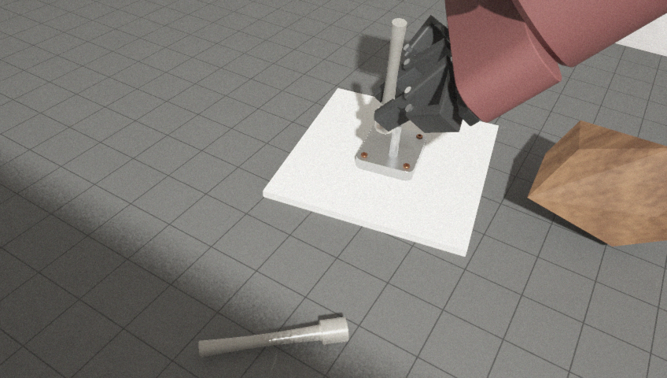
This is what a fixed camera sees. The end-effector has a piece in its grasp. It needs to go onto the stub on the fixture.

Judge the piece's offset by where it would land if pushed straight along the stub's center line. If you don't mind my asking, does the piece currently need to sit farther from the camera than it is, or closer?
farther
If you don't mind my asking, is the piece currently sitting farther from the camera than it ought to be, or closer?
closer
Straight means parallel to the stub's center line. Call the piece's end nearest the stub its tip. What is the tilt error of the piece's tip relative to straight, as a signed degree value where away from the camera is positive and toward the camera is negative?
+8°
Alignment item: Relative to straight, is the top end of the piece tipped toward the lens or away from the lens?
The top end is tipped 8° toward the lens.
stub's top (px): (397, 124)
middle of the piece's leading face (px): (384, 127)
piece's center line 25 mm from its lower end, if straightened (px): (388, 93)
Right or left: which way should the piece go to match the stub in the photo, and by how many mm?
Right, 8 mm
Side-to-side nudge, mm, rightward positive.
8 mm
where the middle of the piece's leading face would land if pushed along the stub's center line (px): (382, 142)
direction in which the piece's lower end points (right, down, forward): [-0.03, 0.65, 0.76]
